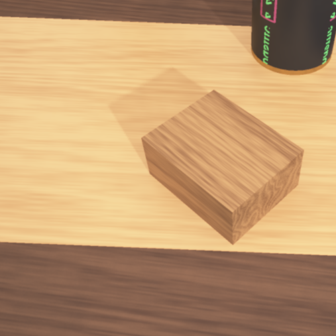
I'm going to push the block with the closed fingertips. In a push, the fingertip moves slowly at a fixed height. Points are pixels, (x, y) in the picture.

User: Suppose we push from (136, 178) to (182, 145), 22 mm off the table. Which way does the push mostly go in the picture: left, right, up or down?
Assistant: right

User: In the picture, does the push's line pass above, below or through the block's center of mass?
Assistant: Above it

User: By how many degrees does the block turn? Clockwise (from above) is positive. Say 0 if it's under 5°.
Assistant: 26
